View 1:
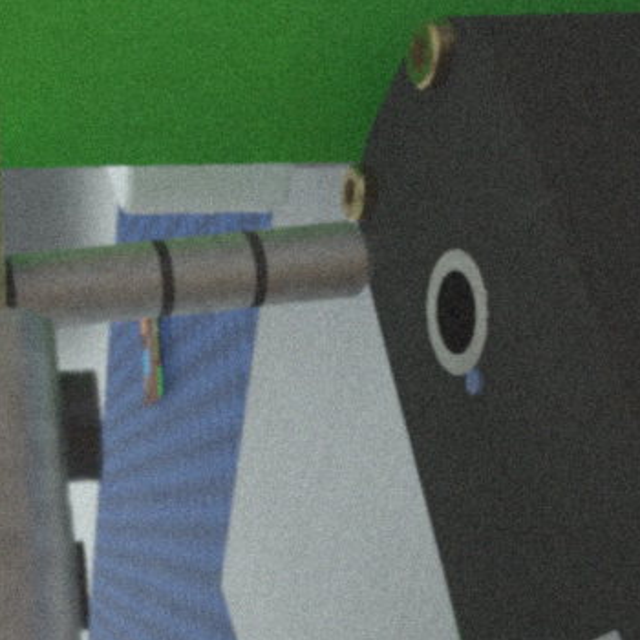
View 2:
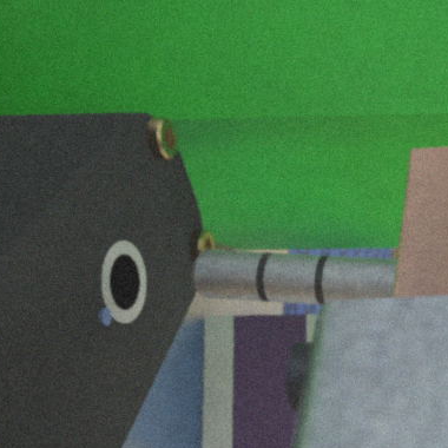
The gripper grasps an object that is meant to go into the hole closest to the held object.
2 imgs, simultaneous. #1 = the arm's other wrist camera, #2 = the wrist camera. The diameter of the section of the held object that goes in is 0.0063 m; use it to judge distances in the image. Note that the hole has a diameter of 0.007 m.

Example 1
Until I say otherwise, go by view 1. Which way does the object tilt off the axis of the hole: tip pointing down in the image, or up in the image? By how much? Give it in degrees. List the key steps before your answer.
Tip at (361,257)
20 mm back along its center line: (122,282)
If it were straight, that would be at (118,261)
The difference has a component of 20.9 px down in the image
At about 12.14 px/mm, that's 20.9 / 12.14 = 1.7 mm
Its tail end leans asin(1.7 / 20) = 5° that way, so its tip points up in the image
Final answer: up, 5°
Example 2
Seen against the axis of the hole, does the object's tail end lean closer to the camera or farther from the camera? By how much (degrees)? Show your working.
If it were straight, the object would be seen about 69° from end-on
It's seen about 66° from end-on
Its tail end leans 69 - 66 = 3° closer to the camera, so its tip points farther from the camera
Final answer: closer, 3°
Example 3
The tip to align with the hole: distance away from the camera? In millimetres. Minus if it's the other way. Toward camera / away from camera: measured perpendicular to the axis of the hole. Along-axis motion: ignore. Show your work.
View 1: tip at (361,257), hole at (455,312)
View 2: tip at (199,273), hole at (125,282)
Let g be the gap along the axis, d the offset away from view 1's camera, and s the offset downward in view 1
s ≈ -4.6 mm
In view 1 it looks 6.9 mm out along the axis: 0.9 g + 0.43 d + 0.01 s = 6.9
In view 2 it looks -1.0 mm across the axis (down is positive): -0.99 d + 0.14 s = -1.0
Solving: g = 7.5 mm, d = 0.4 mm
Final answer: -0.4
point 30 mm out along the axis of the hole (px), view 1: (89,317)
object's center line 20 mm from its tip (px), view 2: (348,281)
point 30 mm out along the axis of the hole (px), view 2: (365,278)
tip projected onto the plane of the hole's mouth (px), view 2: (143,274)
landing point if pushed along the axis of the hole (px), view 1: (452,256)
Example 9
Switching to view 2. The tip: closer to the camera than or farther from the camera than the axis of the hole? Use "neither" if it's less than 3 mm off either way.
farther
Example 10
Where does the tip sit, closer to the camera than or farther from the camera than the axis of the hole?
farther
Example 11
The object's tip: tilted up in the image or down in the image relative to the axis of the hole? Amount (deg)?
up, 4°
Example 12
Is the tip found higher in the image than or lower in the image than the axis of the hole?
higher
